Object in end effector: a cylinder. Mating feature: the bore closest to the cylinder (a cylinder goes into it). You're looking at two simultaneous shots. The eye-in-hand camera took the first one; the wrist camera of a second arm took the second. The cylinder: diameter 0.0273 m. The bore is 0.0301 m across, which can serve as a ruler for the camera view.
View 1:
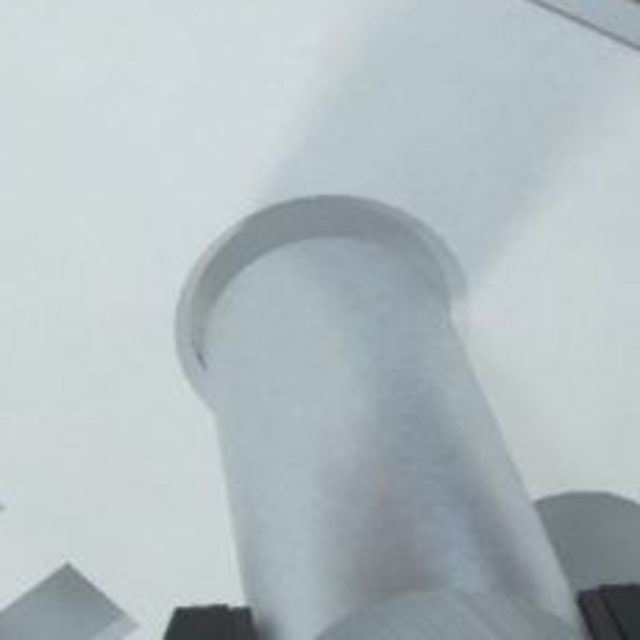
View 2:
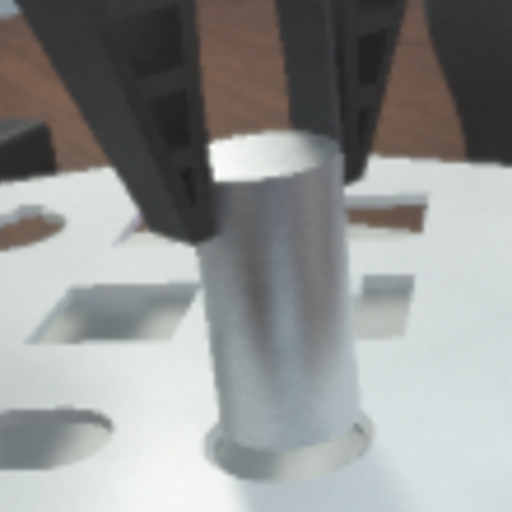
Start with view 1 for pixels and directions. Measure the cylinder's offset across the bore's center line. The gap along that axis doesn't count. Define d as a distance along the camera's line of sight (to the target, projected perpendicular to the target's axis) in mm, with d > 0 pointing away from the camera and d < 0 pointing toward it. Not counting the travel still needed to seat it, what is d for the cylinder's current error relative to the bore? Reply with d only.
-1.0
